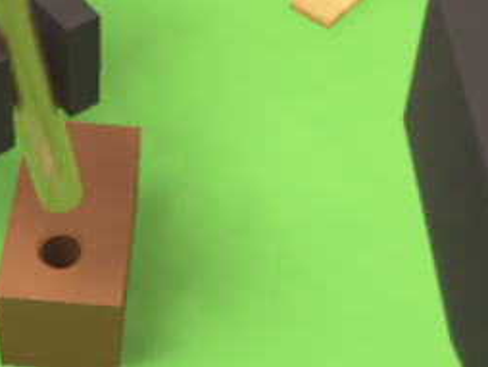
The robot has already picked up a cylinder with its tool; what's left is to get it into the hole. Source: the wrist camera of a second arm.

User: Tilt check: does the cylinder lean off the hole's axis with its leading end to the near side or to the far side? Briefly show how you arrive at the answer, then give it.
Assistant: Leading end at [61, 193]
50 mm back along its center line: [8, 24]
If it were straight, that would be at [54, 3]
The difference has a component of 16.6 px to the near side
At about 4.1 px/mm, that's 16.6 / 4.1 = 4.0 mm
Its back end leans asin(4.0 / 50) = 5° that way, so its leading end points to the far side
Final answer: Far side

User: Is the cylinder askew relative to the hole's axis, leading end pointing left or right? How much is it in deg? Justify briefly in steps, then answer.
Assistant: Leading end at [61, 193]
50 mm back along its center line: [8, 24]
If it were straight, that would be at [54, 3]
The difference has a component of 46.4 px left
At about 6.25 px/mm, that's 46.4 / 6.25 = 7.4 mm
Its back end leans asin(7.4 / 50) = 9° that way, so its leading end points right
Final answer: Right, 9°

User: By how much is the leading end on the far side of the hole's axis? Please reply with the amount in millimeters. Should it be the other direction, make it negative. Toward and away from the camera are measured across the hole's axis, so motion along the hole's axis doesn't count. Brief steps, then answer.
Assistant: Leading end at [61, 193], hole at [60, 249]
Gap along the axis ≈ 26.3 mm
Pushed straight in, it lands at [63, 269]
Its miss has a component of 20.1 px to the near side
Scale that way ≈ 3.8 px/mm
Offset = 20.1 / 3.8 = 5.3 mm
Final answer: -5.3

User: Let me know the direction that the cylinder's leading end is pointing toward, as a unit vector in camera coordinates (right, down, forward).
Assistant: [0.06, 0.63, 0.77]
